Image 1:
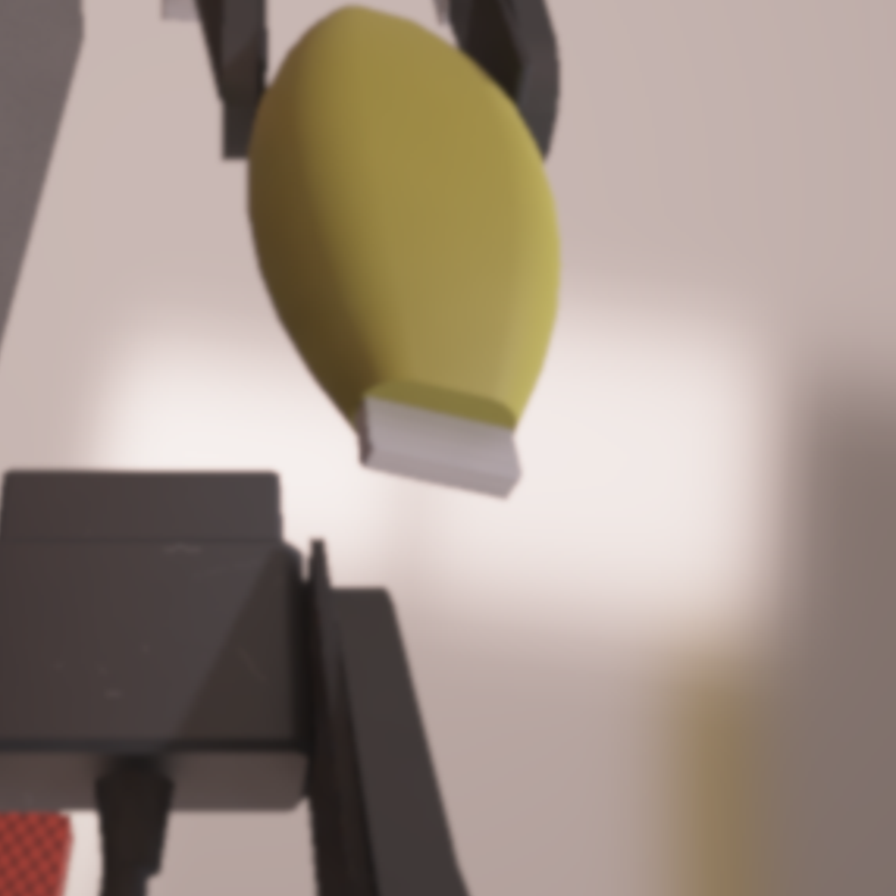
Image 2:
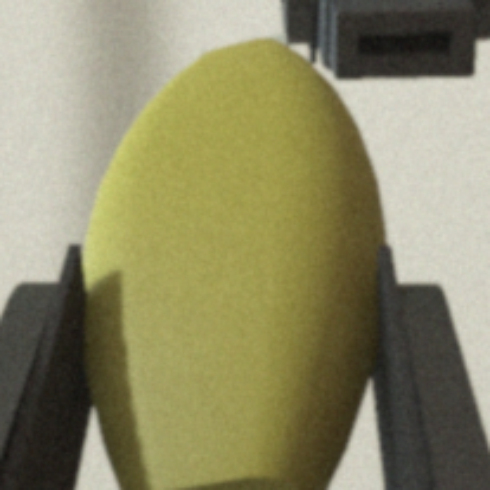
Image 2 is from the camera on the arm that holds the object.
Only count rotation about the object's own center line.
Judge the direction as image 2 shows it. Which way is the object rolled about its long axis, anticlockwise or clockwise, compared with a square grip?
anticlockwise

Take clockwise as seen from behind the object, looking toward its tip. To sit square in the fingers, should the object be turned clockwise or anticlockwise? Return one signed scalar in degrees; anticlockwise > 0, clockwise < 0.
-16

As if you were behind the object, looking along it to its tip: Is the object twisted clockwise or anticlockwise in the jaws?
anticlockwise

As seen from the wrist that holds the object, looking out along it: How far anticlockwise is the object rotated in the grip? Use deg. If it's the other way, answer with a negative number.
16
